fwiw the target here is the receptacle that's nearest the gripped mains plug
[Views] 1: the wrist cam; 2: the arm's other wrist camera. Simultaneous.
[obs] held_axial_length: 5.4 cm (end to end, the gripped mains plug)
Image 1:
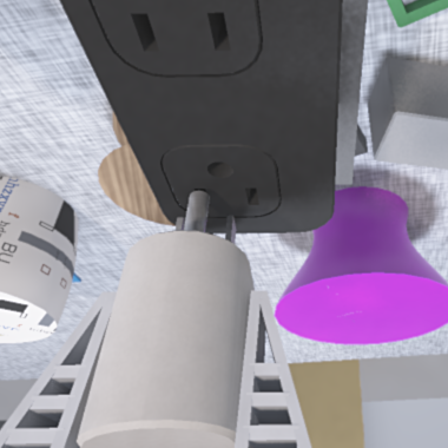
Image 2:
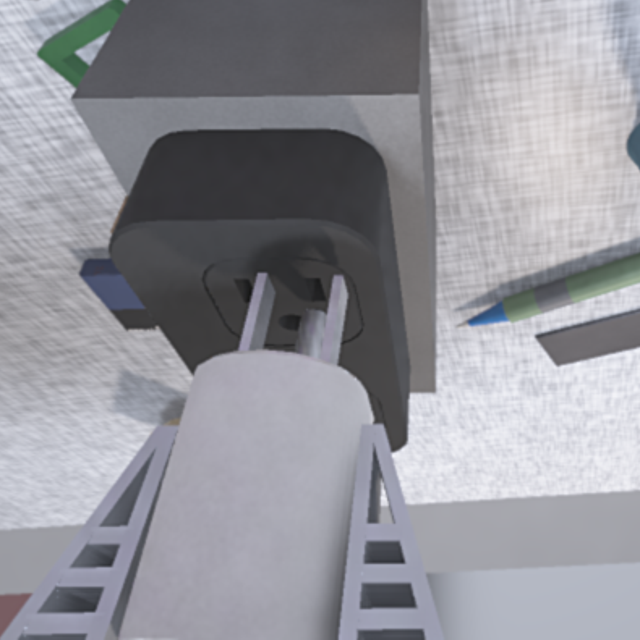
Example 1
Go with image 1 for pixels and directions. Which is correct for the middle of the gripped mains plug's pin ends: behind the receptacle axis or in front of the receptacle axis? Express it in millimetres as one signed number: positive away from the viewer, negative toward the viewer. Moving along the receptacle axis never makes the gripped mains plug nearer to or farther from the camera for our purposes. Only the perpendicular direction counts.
8.1

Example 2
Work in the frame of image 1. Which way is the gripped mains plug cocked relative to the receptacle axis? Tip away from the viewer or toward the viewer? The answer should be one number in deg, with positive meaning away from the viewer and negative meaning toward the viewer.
5

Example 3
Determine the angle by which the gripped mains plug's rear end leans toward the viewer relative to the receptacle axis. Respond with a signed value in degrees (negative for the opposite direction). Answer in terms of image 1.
5

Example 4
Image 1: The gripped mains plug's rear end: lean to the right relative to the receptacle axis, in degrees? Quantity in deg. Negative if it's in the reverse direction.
1

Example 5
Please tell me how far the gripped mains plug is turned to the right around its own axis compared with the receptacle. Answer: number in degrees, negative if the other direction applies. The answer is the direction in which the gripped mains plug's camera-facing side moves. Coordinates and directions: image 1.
1

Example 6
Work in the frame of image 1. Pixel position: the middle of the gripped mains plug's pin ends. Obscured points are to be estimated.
(204, 210)

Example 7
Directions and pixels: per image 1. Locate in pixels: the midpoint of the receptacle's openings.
(224, 185)

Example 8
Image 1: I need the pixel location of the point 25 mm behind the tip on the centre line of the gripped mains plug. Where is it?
(191, 301)

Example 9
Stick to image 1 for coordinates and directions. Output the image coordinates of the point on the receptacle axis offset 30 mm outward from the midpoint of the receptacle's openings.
(206, 302)

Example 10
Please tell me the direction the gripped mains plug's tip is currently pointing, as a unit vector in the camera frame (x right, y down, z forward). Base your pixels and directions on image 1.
[-0.06, -0.72, 0.69]

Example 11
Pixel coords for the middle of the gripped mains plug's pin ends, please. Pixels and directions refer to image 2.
(309, 297)

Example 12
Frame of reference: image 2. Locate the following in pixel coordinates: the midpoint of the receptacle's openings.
(287, 306)

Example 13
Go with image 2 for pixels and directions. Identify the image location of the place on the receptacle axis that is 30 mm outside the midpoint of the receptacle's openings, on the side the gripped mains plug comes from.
(258, 462)

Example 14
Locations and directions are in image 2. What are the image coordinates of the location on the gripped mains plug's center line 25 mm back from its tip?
(283, 436)

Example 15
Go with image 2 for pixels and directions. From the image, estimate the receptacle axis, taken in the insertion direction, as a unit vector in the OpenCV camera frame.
[-0.01, -0.78, 0.63]

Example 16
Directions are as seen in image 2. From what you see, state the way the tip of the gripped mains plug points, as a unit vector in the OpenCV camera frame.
[0.03, -0.82, 0.57]

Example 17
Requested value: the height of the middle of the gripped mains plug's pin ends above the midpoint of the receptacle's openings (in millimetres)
2.8 mm

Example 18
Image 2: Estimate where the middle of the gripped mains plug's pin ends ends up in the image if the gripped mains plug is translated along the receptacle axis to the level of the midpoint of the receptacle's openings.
(311, 284)

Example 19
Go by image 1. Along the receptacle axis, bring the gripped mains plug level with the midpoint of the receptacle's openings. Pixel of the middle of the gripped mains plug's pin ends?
(205, 201)

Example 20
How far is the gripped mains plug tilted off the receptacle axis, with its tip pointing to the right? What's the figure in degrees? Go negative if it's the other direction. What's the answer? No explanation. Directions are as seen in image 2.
1

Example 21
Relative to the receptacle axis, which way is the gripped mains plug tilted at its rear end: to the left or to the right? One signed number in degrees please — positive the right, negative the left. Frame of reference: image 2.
-1
